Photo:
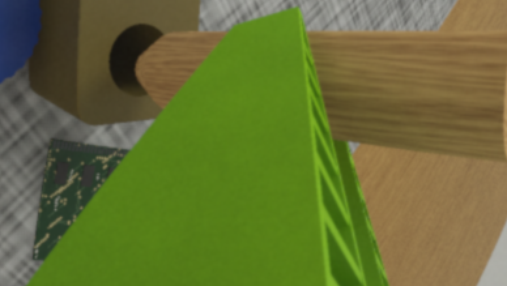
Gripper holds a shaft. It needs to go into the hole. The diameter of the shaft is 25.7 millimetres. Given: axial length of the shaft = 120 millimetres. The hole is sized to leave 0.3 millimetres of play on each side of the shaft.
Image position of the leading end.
(150, 69)

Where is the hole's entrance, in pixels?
(141, 60)

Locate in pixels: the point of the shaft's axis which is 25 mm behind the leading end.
(196, 73)

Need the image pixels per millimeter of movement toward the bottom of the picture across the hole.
2.8

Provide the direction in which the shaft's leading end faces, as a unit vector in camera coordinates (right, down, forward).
[-0.78, -0.03, 0.62]

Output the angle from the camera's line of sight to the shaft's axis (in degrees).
34

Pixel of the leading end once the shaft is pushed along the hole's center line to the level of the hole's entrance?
(141, 66)

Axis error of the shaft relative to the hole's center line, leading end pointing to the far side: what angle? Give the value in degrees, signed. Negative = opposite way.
-2

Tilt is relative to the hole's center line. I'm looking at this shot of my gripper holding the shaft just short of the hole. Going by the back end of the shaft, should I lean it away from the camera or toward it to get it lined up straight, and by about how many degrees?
Toward the camera, 2°

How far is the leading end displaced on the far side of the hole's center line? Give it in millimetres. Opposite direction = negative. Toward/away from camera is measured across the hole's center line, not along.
0.8

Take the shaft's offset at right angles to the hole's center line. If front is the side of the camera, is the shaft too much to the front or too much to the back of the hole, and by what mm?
Too much to the back, 0.8 mm.

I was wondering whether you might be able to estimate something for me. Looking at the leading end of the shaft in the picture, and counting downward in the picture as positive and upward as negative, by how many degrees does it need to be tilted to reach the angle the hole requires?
-5°

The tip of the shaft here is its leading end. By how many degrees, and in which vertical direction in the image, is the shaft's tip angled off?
5° down
